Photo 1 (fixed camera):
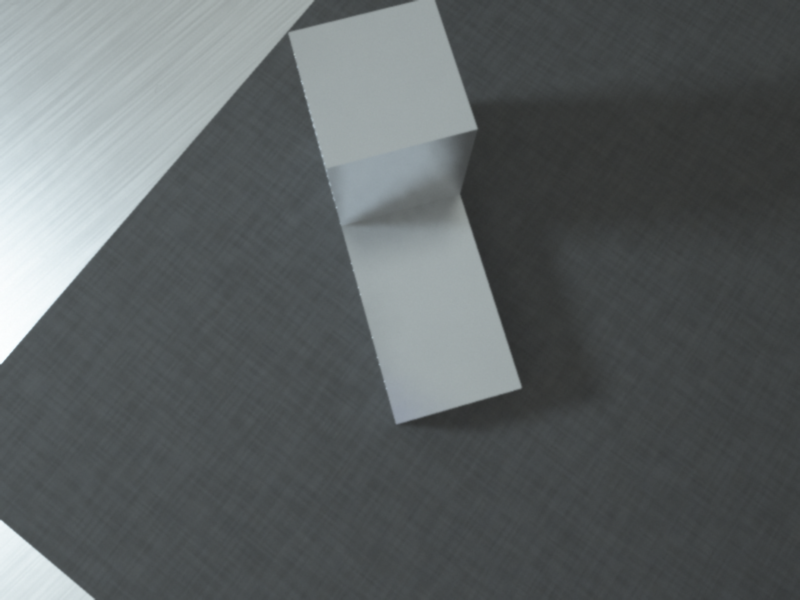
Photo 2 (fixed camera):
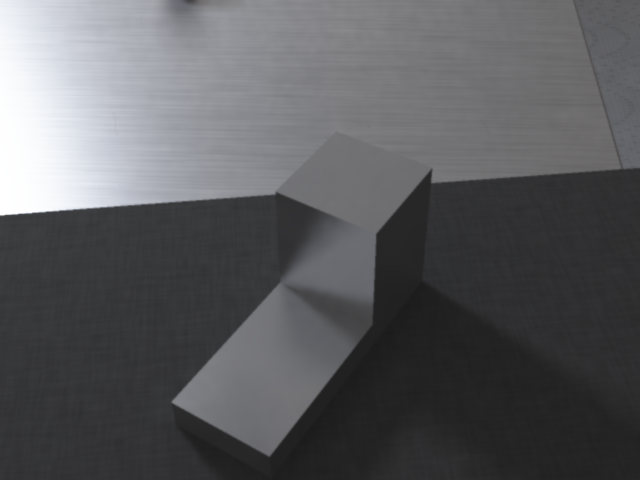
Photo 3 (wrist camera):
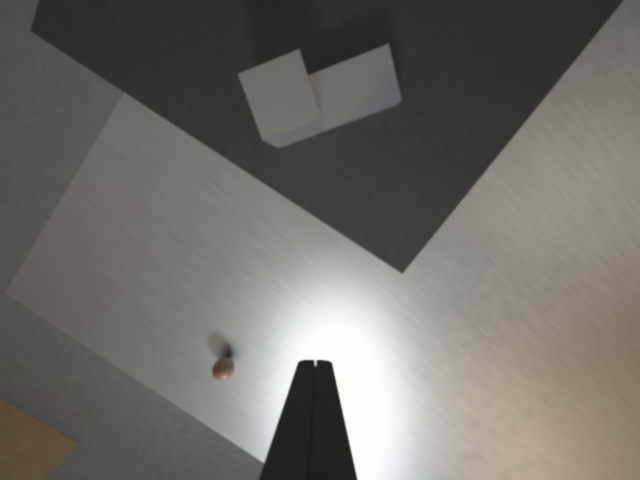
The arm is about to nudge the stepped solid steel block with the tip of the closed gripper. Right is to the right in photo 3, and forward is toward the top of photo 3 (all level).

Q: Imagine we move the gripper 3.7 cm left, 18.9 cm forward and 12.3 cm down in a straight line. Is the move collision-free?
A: Yes
